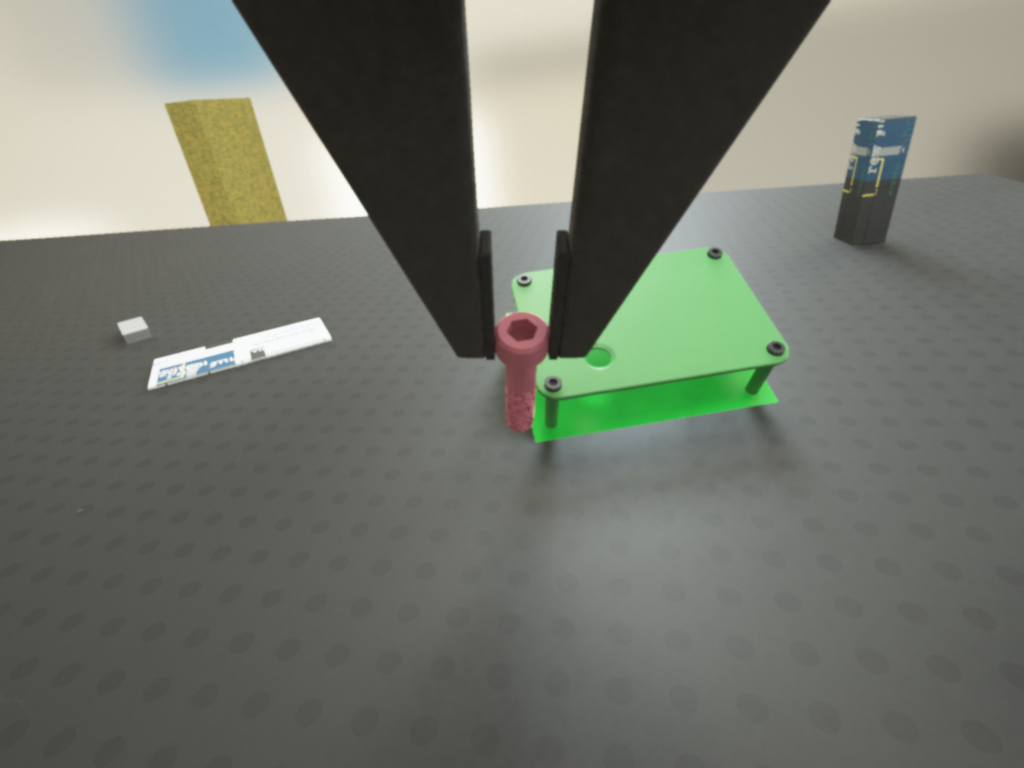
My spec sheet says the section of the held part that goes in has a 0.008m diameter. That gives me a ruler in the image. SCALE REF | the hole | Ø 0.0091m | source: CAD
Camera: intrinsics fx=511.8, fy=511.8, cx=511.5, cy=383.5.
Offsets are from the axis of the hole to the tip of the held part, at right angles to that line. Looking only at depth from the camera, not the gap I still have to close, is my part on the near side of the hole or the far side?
It's on the near side.

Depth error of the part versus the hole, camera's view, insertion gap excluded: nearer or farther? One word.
nearer

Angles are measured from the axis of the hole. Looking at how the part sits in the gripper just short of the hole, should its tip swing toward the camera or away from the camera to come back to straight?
Its tip should swing 2° toward the camera.

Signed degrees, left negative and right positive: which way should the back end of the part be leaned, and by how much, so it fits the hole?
-2°

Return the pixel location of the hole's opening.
(598, 356)

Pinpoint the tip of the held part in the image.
(519, 421)

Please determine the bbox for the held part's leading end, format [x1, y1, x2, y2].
[506, 409, 533, 432]

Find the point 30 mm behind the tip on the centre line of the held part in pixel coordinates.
(521, 357)

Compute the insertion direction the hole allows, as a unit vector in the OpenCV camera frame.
[0.03, 0.60, 0.80]

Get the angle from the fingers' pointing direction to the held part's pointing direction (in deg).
0°

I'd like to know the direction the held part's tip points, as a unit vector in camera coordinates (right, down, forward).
[0.00, 0.57, 0.82]

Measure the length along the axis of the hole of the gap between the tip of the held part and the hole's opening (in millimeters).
13.9 mm

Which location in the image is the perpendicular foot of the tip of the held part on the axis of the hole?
(603, 328)

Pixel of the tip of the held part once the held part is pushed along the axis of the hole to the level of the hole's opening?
(520, 445)

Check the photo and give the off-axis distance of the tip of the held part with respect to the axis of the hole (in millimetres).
44.7 mm
